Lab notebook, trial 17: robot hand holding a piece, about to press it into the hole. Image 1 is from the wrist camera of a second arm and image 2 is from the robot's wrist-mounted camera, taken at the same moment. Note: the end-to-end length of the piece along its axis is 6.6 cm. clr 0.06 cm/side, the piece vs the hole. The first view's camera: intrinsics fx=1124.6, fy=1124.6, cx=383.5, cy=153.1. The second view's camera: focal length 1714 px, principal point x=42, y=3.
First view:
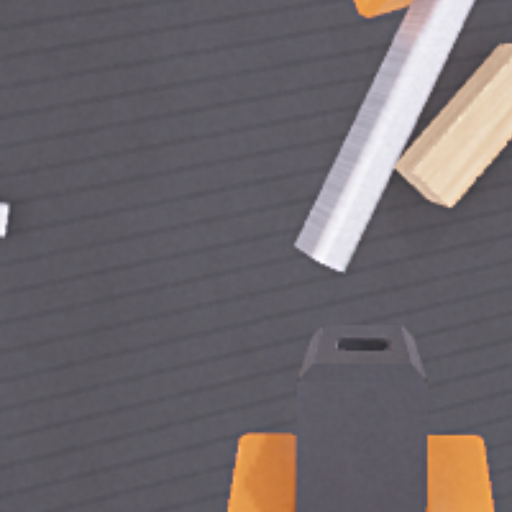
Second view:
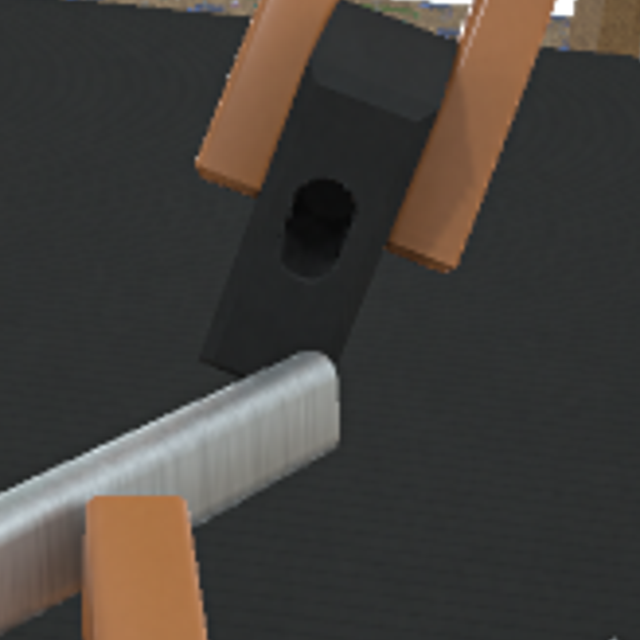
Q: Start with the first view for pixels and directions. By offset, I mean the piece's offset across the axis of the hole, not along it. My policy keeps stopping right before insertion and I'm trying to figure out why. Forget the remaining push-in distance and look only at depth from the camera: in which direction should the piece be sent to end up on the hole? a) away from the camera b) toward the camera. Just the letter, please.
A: b

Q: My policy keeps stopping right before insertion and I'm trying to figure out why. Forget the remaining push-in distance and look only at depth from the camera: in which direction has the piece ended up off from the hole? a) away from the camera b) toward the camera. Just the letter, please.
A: a

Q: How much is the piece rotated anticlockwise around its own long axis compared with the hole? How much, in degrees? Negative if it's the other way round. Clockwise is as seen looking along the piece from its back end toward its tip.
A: 26

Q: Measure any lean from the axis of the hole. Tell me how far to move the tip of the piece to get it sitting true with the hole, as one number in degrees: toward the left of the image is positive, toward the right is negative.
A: -25°

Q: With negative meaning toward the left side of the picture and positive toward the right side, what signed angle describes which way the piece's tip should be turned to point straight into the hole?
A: +25°
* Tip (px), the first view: x=319, y=258
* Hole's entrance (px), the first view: x=363, y=343
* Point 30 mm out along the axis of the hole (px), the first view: x=365, y=130
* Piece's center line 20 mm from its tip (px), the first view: x=375, y=141
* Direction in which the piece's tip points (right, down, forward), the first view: [-0.43, 0.90, -0.04]
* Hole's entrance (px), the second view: x=315, y=230
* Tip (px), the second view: x=316, y=401
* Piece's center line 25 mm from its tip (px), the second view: x=185, y=468
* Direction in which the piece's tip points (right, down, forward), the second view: [0.66, -0.11, 0.74]
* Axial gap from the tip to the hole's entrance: 0.0110 m
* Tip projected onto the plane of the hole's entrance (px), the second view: x=330, y=357
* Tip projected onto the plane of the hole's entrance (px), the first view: x=318, y=330

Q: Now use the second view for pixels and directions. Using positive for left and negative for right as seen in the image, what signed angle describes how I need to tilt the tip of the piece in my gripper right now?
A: 25°

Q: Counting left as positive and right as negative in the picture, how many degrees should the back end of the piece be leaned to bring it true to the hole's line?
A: -25°
